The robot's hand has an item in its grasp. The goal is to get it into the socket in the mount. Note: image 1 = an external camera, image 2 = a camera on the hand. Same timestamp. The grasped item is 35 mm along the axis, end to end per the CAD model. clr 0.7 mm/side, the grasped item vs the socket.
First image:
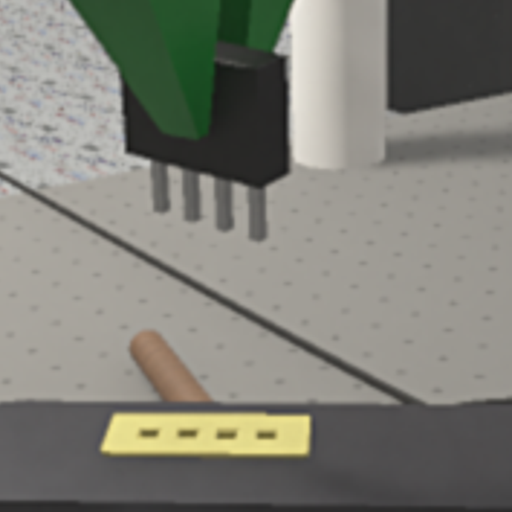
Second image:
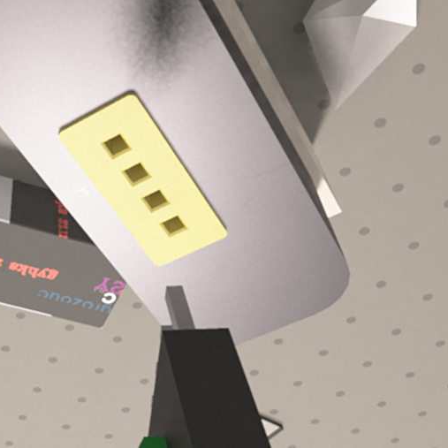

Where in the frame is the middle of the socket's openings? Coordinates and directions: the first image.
[207, 433]

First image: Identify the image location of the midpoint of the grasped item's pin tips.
[209, 224]

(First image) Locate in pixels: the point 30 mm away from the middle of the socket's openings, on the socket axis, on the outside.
[202, 294]

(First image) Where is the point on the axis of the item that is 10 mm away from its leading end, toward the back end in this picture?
[206, 175]

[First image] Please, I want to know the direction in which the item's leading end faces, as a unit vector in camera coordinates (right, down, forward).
[0.03, 0.89, 0.45]

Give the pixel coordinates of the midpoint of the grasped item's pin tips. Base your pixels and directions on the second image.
[165, 349]

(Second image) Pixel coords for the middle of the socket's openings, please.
[146, 187]

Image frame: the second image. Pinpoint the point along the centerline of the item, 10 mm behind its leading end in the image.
[178, 398]

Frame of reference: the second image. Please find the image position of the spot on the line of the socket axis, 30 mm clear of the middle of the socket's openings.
[161, 292]

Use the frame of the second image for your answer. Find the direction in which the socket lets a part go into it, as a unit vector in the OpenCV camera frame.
[0.02, -0.63, 0.78]

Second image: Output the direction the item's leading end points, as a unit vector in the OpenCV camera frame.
[-0.06, -0.59, 0.81]

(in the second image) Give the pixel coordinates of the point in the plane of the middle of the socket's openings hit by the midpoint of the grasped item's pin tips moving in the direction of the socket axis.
[142, 181]

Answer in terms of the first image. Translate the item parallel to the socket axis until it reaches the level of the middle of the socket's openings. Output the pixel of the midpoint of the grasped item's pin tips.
[216, 433]

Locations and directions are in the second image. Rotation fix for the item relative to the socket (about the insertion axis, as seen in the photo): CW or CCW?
CCW

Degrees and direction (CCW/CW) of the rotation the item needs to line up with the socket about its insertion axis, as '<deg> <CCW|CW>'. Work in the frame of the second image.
34 CCW

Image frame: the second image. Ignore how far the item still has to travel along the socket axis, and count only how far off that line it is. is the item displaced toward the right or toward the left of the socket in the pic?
toward the left

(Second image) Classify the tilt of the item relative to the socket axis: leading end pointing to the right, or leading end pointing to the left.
left

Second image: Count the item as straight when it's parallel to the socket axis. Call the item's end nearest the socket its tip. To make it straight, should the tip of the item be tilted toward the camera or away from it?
The tip should be tilted 2° toward the camera.

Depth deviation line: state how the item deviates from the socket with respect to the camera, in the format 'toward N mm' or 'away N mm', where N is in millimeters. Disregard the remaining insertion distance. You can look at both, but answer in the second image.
toward 1.8 mm

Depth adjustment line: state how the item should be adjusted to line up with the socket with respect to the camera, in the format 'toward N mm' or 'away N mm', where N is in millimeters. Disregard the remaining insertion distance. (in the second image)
away 1.8 mm
